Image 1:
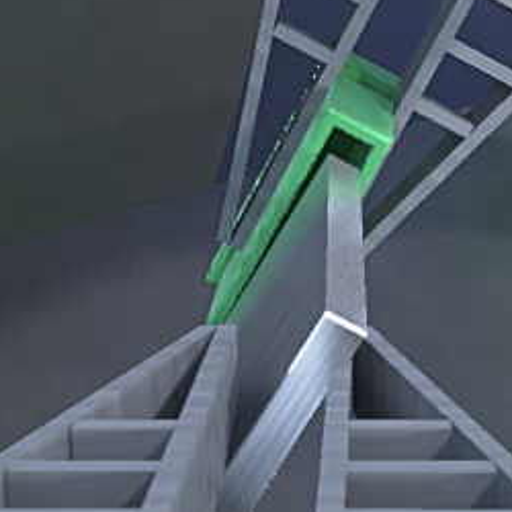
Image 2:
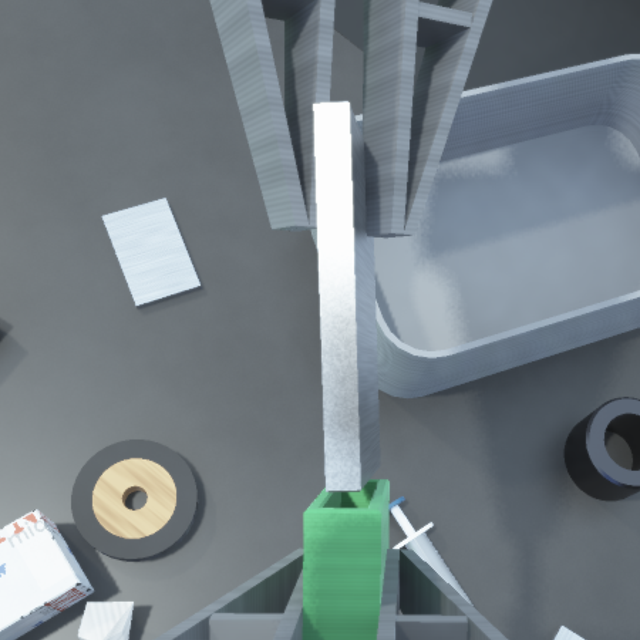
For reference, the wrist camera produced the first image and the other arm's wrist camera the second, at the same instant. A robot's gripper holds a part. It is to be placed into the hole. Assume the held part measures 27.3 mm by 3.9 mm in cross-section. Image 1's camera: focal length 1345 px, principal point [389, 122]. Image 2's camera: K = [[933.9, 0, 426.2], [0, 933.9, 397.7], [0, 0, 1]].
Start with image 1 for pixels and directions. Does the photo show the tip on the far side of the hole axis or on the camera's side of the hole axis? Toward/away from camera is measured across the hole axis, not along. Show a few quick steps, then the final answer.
Image 1: tip at [283, 259], hole at [295, 241]
Image 2: tip at [356, 478], hole at [352, 492]
Let g be the gap along the axis, d the offset away from image 1's camera, and s the offset to the right in image 1
s ≈ -0.9 mm
In image 1 it looks 2.2 mm out along the axis: 0.35 g + 0.94 d + 0.01 s = 2.2
In image 2 it looks 1.7 mm out along the axis: 0.99 g + 0.12 d - 0.03 s = 1.7
Solving: g = 1.5 mm, d = 1.8 mm
So: far side
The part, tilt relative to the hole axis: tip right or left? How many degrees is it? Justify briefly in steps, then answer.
Tip at [283, 259]
30 mm back along its center line: [270, 380]
If it were straight, that would be at [257, 376]
The difference has a component of 13.5 px right
At about 10.8 px/mm, that's 13.5 / 10.8 = 1.2 mm
Its rear end leans asin(1.2 / 30) = 2° that way, so its tip points left
So: left, 2 degrees
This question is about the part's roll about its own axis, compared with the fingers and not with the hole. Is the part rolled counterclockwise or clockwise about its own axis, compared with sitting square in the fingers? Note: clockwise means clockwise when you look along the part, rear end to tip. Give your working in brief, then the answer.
Across its tip, its midline runs from [268, 251] to [298, 267]
Square in the fingers, that would run from [266, 259] to [300, 259]
So it's rolled about 31° clockwise
So: clockwise
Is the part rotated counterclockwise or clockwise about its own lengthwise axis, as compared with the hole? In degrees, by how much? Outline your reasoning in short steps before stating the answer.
Across its tip, its midline runs from [268, 251] to [298, 267]
Matched to the hole, that would run from [268, 251] to [298, 266]
So it's rolled about 2° clockwise
So: clockwise, 2 degrees
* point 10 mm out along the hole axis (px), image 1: [288, 273]
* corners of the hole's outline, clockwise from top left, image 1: [333, 126], [373, 147], [258, 351], [219, 332]
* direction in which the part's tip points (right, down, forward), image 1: [-0.04, -0.28, 0.96]
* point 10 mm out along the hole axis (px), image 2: [353, 411]
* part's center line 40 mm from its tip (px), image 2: [346, 158]
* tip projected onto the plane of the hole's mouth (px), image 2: [356, 490]
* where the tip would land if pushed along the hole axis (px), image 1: [284, 254]
